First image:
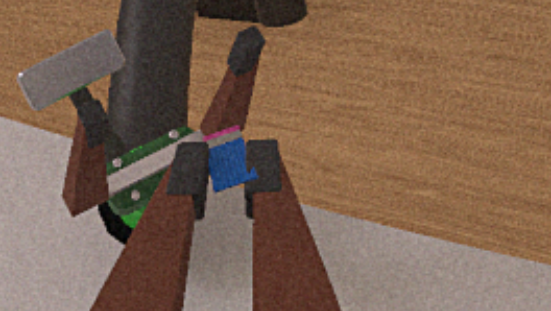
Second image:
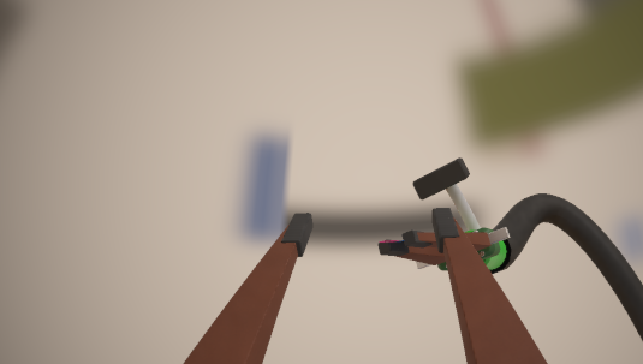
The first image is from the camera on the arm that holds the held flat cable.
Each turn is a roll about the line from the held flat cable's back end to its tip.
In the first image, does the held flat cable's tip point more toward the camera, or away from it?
away

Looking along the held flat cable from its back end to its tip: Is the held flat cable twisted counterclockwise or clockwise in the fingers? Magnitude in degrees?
counterclockwise, 15 deg

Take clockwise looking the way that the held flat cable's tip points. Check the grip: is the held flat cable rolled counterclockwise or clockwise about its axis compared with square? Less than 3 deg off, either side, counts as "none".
counterclockwise
